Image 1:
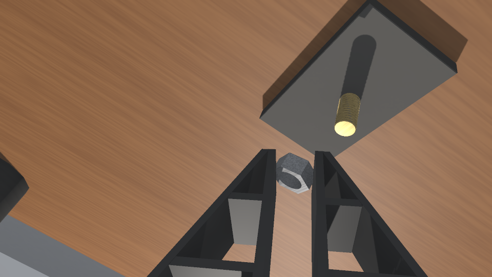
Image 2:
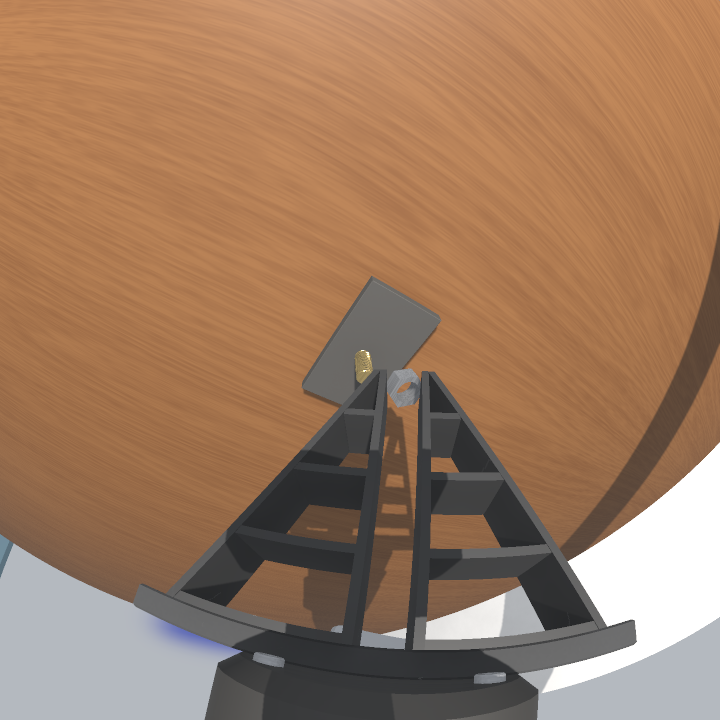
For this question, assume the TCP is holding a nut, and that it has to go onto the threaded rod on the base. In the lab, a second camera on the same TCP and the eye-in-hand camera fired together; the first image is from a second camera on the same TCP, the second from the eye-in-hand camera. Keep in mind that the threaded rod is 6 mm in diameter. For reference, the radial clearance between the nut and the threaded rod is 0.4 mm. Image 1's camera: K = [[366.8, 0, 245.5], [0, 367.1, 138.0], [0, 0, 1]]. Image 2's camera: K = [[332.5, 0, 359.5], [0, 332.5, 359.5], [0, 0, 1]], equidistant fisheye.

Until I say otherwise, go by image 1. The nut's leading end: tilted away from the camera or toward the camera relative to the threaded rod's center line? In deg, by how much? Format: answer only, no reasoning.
Toward, 8°
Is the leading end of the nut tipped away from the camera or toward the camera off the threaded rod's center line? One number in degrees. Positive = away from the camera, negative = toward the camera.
-8
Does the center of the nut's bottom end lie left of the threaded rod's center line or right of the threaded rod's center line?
Left
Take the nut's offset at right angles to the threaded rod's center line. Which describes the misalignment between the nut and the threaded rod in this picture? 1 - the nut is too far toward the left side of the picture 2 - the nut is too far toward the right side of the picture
1
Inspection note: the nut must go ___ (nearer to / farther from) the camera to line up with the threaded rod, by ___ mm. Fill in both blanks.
Nearer to, 6.5 mm
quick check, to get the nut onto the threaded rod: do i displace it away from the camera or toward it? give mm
toward the camera, 6.5 mm
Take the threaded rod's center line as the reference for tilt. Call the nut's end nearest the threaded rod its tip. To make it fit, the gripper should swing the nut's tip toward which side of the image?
Left
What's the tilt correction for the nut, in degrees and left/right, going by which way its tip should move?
13° left
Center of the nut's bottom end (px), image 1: (298, 166)
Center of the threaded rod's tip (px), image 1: (344, 128)
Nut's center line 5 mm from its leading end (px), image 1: (289, 180)
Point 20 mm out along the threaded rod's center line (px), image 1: (334, 186)
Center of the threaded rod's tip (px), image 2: (364, 377)
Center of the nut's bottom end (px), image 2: (400, 383)
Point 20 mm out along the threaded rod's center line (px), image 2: (369, 421)
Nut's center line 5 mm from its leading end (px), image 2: (407, 392)
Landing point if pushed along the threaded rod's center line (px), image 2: (395, 361)
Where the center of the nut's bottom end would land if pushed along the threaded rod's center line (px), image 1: (306, 137)
